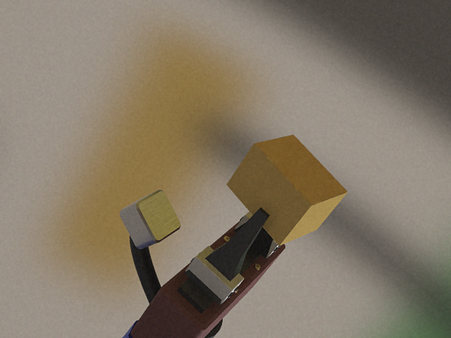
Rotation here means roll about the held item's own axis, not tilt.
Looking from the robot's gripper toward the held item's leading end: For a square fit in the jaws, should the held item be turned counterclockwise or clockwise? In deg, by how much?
Clockwise, 13°

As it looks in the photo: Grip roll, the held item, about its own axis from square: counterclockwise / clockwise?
Clockwise

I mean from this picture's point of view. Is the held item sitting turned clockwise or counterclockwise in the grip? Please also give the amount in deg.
Clockwise, 13°

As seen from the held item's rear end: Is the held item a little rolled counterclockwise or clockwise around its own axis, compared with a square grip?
Counterclockwise
